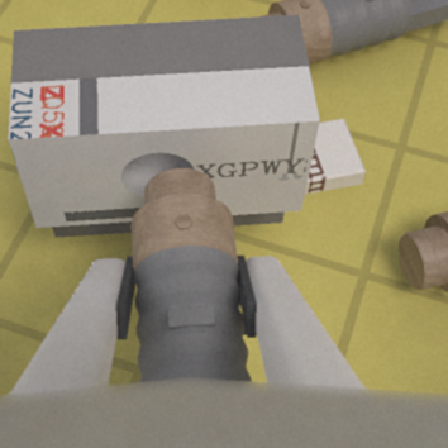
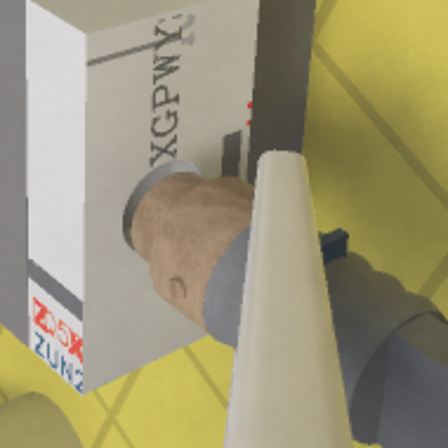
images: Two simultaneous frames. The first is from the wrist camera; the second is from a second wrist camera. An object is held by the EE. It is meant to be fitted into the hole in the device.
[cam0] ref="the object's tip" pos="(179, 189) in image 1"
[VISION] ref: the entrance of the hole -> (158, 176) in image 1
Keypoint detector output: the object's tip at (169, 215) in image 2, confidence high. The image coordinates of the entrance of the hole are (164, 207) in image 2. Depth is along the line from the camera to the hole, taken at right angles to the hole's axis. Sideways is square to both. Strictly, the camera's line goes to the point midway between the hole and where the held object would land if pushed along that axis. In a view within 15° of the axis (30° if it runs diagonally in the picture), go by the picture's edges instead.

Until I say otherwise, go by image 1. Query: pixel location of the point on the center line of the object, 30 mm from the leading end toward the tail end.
(190, 328)

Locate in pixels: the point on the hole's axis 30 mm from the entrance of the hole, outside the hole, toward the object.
(166, 306)

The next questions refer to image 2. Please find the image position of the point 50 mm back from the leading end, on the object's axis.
(440, 405)

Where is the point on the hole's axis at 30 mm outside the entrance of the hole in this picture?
(305, 306)

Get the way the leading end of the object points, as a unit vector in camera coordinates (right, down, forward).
[-0.67, -0.37, 0.65]

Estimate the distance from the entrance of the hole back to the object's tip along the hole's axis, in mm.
6.8 mm

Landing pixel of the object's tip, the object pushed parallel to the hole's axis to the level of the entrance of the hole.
(139, 194)

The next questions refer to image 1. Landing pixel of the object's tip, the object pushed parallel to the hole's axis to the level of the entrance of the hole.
(177, 161)

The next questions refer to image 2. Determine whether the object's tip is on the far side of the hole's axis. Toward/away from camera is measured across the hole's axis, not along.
No

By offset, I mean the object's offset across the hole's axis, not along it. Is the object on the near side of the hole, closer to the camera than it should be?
Yes

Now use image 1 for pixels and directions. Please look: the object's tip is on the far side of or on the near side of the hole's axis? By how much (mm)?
Near side, 4.5 mm

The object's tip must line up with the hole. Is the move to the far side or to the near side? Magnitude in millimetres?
Far side, 4.5 mm
